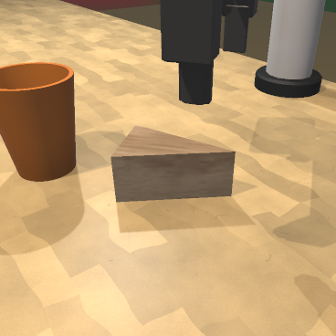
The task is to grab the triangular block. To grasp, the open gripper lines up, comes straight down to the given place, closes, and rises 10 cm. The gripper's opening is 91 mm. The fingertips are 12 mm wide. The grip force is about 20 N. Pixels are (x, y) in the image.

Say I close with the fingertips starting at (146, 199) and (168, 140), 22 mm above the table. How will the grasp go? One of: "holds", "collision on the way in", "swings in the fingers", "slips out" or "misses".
holds
